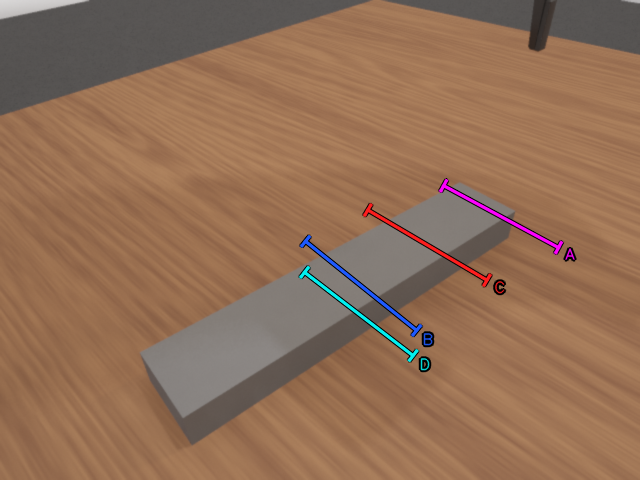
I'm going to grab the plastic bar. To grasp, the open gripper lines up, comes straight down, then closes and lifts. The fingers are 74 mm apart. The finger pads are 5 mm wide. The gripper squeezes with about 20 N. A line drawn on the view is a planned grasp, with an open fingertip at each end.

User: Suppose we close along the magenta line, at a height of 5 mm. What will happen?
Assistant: The fingers miss it, and close on air.

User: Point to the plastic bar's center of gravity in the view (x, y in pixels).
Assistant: (354, 285)
